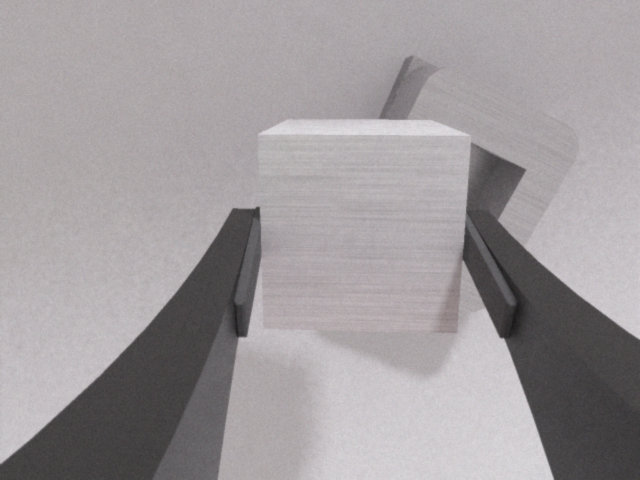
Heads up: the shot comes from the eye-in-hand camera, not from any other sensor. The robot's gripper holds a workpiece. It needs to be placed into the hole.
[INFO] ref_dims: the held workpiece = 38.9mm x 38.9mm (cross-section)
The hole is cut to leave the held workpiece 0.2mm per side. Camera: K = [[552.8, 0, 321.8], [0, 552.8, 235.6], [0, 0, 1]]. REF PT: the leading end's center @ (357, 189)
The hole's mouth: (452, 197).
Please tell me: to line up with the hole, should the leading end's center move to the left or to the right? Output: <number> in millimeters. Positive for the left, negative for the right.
-39.6
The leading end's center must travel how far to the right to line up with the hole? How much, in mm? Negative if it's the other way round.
39.6
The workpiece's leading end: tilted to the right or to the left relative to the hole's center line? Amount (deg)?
right, 8°
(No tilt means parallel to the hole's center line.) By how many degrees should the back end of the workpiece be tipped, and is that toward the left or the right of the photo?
8°, toward the right.
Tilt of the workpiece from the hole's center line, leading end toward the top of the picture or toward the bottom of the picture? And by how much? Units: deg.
down, 3°
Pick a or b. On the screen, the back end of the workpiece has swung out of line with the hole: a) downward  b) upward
b
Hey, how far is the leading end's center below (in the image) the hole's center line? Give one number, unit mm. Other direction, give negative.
-11.5
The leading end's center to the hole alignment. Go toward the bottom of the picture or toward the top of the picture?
down
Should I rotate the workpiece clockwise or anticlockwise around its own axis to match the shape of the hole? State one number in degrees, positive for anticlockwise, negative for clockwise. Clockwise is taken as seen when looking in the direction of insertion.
-25
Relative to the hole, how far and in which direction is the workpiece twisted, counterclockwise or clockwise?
It's twisted 25° counterclockwise.
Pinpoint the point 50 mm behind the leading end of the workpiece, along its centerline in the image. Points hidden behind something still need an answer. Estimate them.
(361, 234)
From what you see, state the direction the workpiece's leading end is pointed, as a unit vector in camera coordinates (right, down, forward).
[0.05, -0.26, 0.97]
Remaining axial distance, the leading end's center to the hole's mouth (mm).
34.7 mm
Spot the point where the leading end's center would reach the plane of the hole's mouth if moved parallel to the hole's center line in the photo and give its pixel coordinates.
(342, 166)
